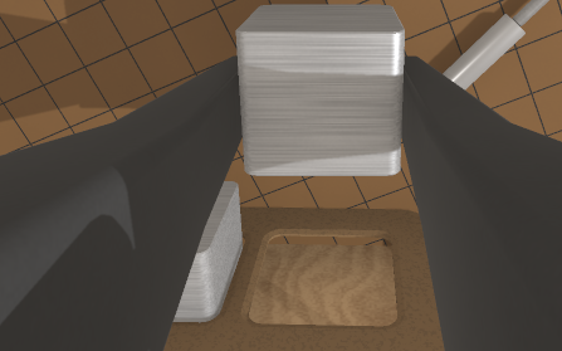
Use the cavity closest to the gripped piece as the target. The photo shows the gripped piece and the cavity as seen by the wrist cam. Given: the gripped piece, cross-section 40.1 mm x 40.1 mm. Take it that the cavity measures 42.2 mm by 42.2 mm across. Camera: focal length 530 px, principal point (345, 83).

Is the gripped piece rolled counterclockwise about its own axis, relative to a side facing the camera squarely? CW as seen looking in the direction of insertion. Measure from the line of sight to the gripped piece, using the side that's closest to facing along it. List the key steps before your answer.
Across its leading end, its midline runs from (255, 143) to (394, 143)
Square to the camera, that would run from (254, 145) to (394, 142)
So it's rolled about 2° clockwise
So: No

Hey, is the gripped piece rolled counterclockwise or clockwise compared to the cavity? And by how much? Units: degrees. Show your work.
Across its leading end, its midline runs from (255, 143) to (394, 143)
Matched to the cavity, that would run from (255, 143) to (394, 144)
So it's rolled about 2° counterclockwise
So: Counterclockwise, 2 degrees

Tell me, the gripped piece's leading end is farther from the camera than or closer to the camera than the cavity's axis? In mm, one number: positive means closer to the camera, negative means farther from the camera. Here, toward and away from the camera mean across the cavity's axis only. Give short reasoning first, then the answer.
Leading end at (324, 143), cavity at (326, 272)
Gap along the axis ≈ 43.5 mm
Pushed straight in, it lands at (326, 270)
Its miss has a component of 1.9 px farther from the camera
Scale that way ≈ 2.09 px/mm
Offset = 1.9 / 2.09 = 0.9 mm
So: -0.9
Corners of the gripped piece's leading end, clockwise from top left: (265, 118), (389, 118), (401, 176), (242, 176)
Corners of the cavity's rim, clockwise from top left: (270, 231), (390, 233), (398, 324), (245, 321)
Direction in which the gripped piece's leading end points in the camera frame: [0.00, 0.95, 0.30]
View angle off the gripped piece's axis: 66 degrees
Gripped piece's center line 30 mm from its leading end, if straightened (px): (323, 42)
